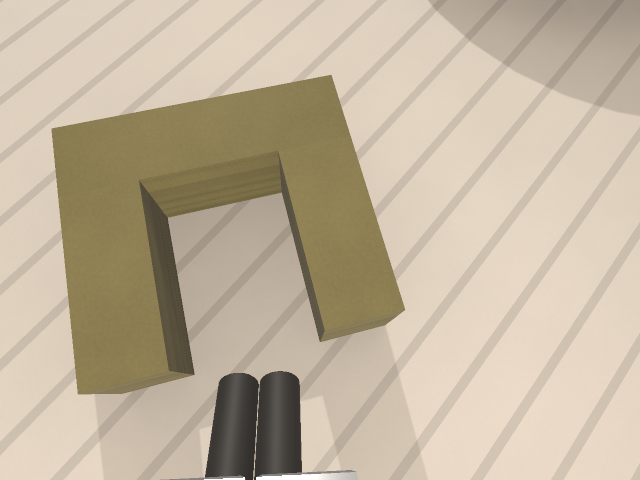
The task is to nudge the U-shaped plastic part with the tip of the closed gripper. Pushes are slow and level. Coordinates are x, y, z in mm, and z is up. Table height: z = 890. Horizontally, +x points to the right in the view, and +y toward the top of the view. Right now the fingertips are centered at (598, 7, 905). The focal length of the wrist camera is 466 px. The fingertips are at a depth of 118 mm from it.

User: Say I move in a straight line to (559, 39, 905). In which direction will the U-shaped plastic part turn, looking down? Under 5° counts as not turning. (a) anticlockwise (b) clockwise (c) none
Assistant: b

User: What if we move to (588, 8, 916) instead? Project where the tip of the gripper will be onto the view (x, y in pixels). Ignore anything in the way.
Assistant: (214, 377)

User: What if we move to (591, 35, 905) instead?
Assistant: (238, 272)

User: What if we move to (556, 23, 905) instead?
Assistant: (101, 316)

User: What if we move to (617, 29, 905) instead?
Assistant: (334, 296)
